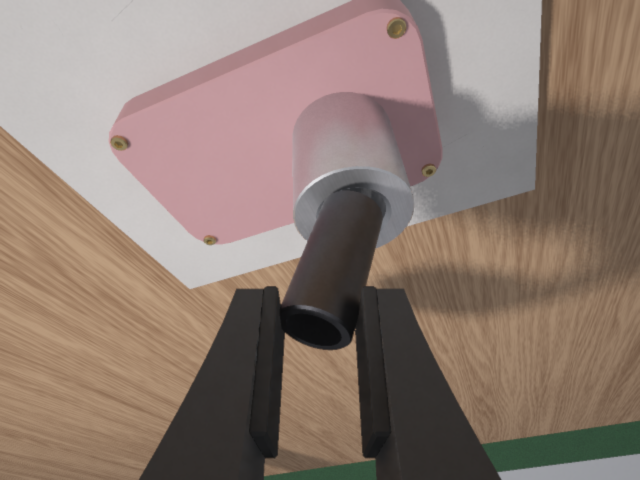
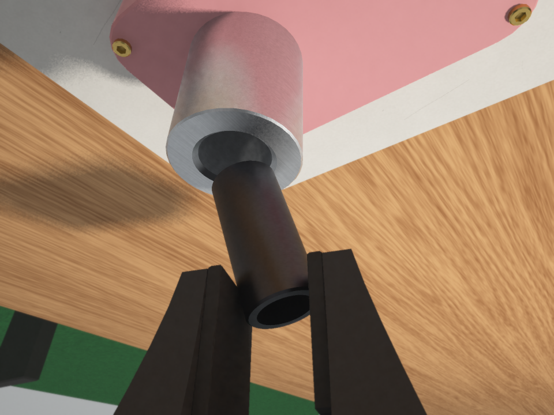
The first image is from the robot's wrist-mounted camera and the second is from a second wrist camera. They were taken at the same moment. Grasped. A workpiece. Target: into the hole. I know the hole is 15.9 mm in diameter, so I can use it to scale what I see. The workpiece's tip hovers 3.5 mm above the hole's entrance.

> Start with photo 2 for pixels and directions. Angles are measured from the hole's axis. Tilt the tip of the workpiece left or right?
Right
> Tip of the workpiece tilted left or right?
Left
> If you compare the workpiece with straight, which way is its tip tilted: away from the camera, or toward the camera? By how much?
Away from the camera, 7 degrees
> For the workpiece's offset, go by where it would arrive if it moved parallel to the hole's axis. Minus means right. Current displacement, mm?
-2.5 mm
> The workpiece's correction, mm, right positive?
-2.5 mm
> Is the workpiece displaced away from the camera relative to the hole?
Yes
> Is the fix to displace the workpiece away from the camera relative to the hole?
No
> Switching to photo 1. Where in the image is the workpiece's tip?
(351, 214)
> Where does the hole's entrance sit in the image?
(353, 216)
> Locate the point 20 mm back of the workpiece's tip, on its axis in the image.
(328, 284)
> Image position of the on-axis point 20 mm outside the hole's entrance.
(364, 284)
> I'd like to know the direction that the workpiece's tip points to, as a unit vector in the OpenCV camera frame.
[0.28, -0.71, 0.65]
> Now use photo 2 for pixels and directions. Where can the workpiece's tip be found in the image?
(244, 184)
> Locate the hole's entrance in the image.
(234, 161)
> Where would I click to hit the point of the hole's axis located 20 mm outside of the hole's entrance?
(224, 242)
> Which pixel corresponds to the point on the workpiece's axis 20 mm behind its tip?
(269, 261)
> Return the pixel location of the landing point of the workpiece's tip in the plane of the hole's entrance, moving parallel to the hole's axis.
(245, 171)
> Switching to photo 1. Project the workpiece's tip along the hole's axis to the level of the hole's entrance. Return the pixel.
(350, 204)
